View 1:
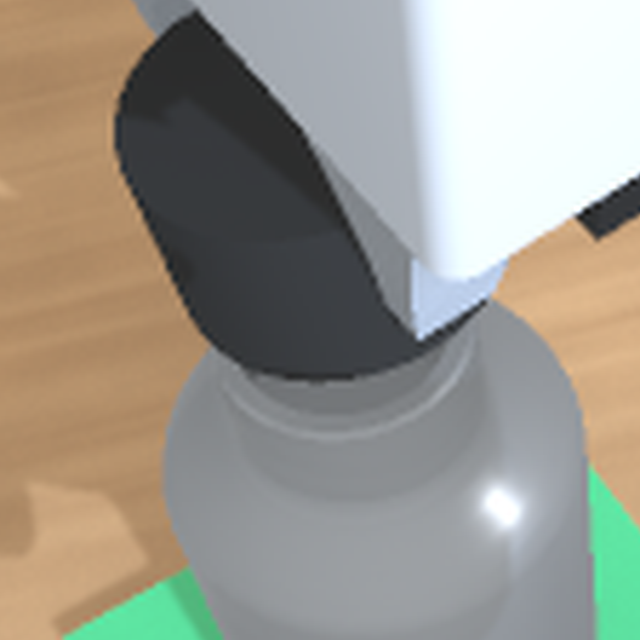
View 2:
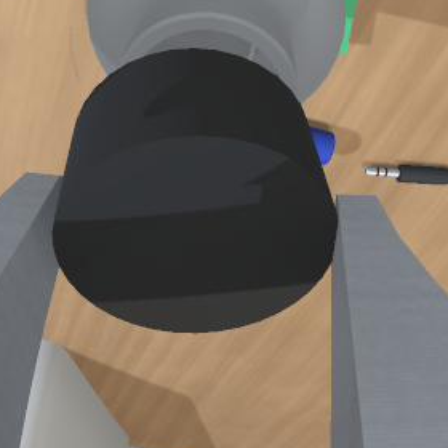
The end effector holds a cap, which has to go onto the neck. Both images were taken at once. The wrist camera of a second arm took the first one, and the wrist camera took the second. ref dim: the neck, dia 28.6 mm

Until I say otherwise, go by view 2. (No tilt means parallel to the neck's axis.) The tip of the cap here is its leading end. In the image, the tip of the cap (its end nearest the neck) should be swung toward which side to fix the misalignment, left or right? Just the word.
right
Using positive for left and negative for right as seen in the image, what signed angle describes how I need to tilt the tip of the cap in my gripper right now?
-5.7°
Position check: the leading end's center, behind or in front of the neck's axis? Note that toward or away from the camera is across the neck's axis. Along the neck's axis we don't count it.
Behind
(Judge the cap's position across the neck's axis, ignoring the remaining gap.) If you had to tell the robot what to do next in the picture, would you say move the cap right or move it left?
I'd say move it right.
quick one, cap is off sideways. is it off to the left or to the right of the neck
to the left
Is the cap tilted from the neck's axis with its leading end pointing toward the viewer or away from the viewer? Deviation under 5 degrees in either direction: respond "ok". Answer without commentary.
ok
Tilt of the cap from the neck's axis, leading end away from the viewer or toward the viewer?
Away
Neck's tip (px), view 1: [341, 321]
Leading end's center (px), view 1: [346, 247]
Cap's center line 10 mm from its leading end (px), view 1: [320, 171]
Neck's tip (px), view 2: [206, 96]
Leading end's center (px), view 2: [191, 153]
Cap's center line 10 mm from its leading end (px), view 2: [194, 200]
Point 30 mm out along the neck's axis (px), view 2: [191, 243]
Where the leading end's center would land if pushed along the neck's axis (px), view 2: [197, 105]
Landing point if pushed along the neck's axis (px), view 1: [363, 321]
